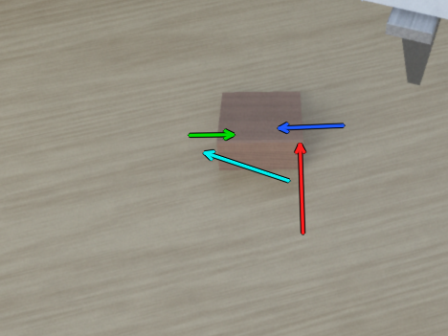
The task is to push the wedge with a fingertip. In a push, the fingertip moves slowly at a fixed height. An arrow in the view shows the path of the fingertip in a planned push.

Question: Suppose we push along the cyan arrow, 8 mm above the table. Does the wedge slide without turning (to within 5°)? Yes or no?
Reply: No

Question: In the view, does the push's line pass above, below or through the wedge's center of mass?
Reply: Below it

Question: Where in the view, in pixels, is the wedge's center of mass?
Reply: (260, 131)

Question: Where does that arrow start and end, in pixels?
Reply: From (288, 180) to (205, 152)
